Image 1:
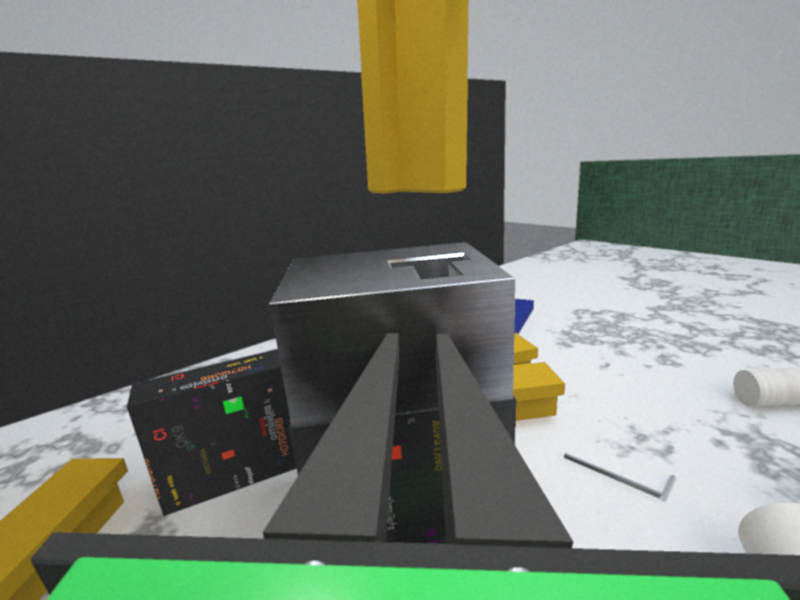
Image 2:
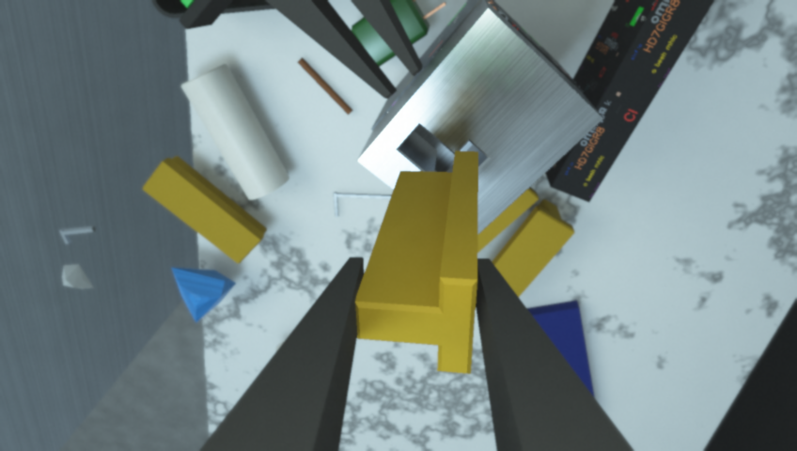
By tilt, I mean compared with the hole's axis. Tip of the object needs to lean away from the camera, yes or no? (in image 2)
Yes
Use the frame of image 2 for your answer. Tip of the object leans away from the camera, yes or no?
No
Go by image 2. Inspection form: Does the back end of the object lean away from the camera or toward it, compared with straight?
The back end leans 2° away from the camera.
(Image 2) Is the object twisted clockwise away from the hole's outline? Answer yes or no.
No
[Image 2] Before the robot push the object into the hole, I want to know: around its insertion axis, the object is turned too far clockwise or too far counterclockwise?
Too far counterclockwise
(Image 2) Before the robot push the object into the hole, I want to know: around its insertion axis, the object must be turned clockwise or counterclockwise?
Clockwise
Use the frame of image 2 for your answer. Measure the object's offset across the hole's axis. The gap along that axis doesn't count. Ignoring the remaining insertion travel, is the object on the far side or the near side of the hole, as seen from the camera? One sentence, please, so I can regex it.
It is on the near side.
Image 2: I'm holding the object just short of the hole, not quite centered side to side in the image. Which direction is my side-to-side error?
Rightward.
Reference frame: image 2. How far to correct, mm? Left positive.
2.3 mm
